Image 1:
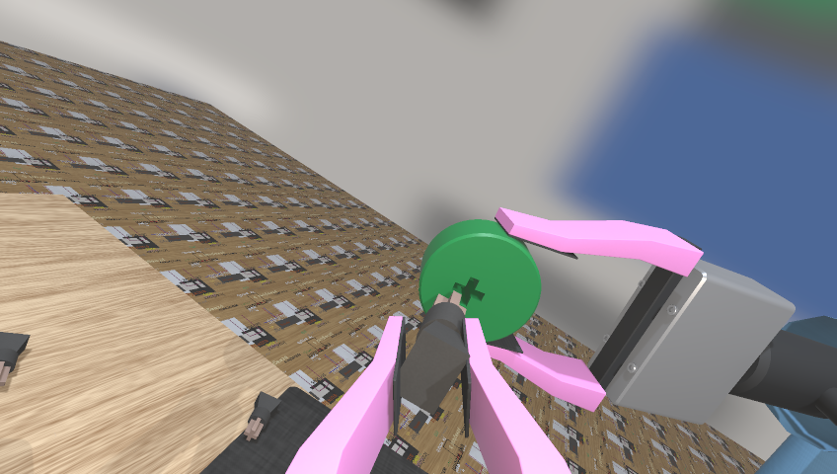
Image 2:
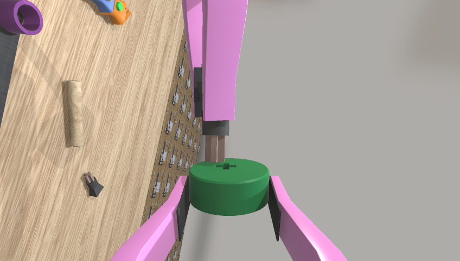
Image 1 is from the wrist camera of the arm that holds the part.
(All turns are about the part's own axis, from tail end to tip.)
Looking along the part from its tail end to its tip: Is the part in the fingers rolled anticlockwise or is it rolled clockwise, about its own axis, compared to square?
clockwise

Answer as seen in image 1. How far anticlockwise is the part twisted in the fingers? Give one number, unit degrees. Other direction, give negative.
-26
